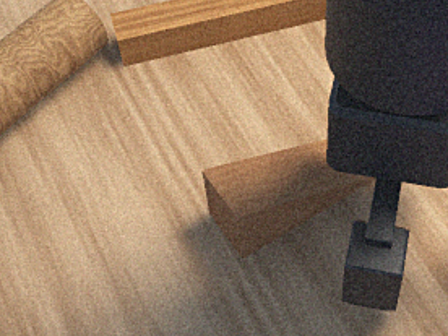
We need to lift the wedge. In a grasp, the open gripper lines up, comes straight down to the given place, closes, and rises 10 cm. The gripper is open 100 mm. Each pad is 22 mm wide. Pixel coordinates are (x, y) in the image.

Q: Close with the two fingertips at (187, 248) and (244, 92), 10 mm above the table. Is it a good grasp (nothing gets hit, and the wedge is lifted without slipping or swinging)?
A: No.
